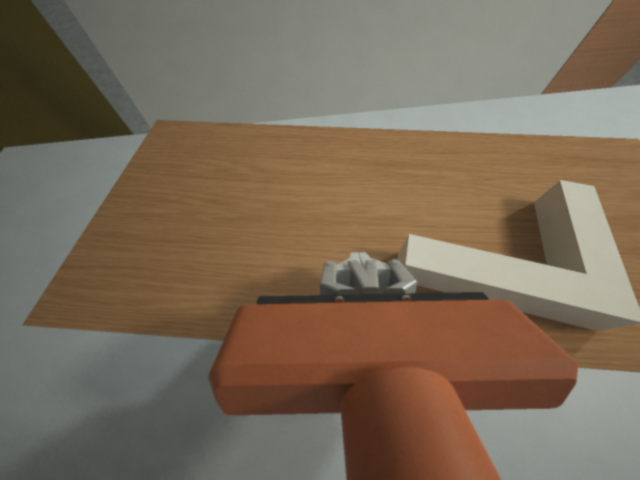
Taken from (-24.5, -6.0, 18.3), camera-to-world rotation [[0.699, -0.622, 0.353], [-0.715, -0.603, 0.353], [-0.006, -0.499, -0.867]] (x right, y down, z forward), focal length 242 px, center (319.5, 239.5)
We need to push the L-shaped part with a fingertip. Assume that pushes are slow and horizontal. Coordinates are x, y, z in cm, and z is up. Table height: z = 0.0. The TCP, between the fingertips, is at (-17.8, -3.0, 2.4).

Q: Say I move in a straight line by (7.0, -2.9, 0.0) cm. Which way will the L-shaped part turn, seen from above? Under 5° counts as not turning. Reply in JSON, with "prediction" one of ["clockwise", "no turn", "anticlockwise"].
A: {"prediction": "clockwise"}
